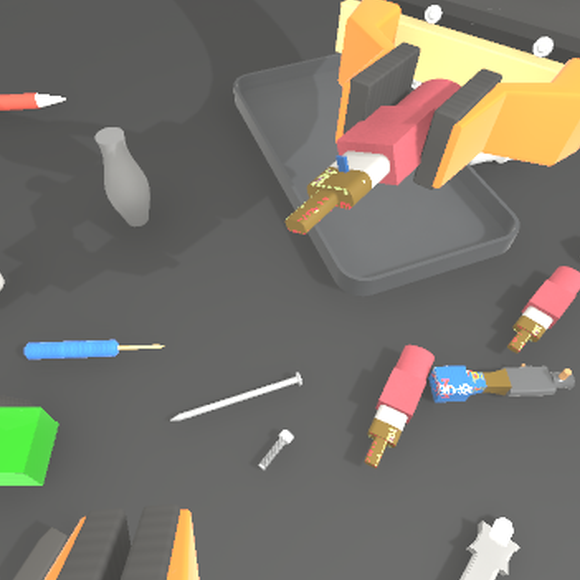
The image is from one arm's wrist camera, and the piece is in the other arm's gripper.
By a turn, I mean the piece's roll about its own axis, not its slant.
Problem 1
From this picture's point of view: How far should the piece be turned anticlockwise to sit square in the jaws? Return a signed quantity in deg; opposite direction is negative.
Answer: -20

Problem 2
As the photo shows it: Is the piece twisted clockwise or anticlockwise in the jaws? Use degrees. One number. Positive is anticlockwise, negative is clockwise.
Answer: 20

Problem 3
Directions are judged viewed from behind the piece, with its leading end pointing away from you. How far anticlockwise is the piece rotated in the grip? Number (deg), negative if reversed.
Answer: -20

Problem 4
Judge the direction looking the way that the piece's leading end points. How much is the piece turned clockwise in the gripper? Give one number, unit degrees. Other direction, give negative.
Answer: 20
